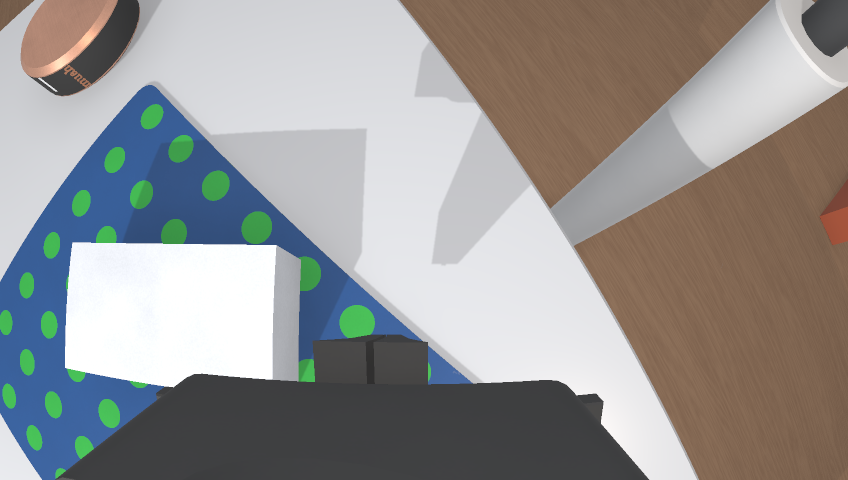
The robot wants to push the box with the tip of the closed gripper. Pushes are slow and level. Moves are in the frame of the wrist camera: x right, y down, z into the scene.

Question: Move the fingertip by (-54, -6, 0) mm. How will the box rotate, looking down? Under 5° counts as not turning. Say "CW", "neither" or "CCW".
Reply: neither
